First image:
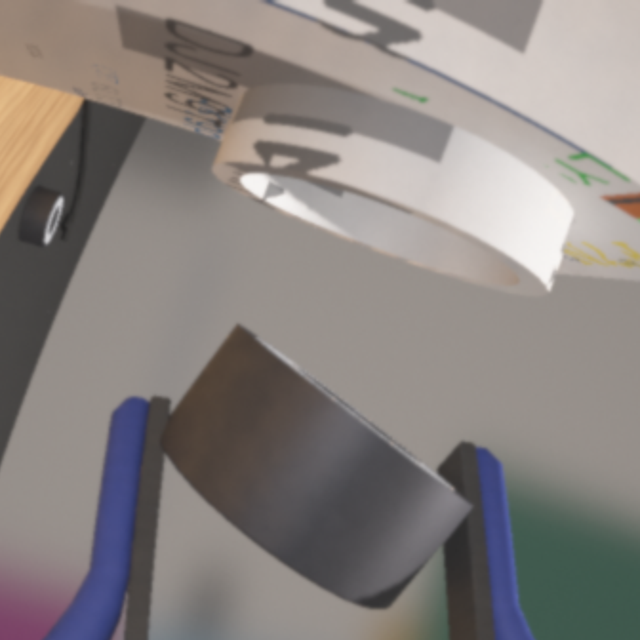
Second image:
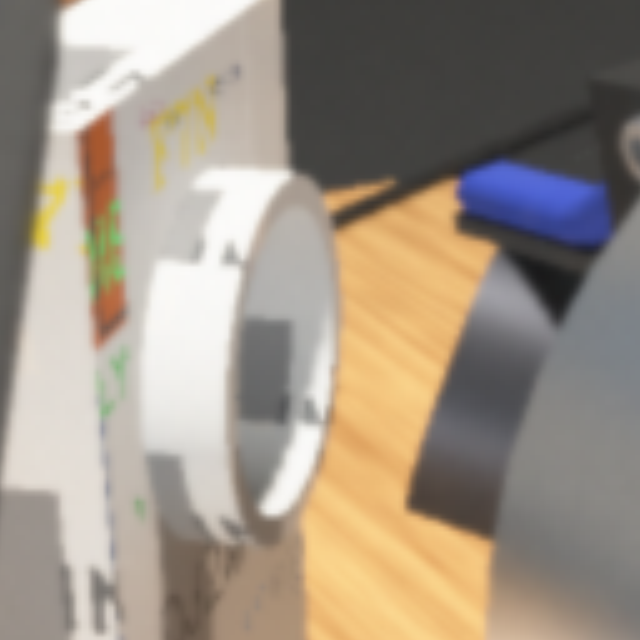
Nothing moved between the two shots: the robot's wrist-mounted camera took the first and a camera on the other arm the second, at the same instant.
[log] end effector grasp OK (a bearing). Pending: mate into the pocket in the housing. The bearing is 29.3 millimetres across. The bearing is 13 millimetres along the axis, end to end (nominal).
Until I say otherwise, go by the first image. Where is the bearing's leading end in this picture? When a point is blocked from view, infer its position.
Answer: [356, 412]
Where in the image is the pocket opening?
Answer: [380, 230]
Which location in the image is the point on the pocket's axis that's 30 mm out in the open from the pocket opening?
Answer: [280, 499]
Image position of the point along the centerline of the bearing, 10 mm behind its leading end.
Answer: [295, 491]
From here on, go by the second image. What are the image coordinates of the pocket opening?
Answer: [288, 360]
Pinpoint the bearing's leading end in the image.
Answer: [461, 363]
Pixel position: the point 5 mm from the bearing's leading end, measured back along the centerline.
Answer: [511, 381]
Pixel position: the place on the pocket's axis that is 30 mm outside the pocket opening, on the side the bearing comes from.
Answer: [593, 386]
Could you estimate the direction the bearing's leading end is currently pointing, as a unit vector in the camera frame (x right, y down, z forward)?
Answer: [-0.94, -0.35, -0.02]
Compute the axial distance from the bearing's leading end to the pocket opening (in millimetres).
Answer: 18.2
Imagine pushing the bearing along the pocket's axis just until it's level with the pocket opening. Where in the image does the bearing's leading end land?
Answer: [272, 347]
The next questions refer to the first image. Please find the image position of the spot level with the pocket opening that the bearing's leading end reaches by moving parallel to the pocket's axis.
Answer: [421, 241]
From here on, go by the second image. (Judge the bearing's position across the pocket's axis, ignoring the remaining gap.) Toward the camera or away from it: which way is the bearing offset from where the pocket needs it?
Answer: Toward
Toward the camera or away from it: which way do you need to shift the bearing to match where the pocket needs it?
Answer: Away
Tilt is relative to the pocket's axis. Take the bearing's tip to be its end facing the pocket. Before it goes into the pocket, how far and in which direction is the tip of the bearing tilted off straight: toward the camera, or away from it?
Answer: 8° toward the camera
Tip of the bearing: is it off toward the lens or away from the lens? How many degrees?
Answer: Toward the lens, 8°
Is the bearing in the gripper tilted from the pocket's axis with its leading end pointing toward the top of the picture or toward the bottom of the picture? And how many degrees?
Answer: 16° up
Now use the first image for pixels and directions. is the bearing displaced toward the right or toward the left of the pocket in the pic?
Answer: toward the right
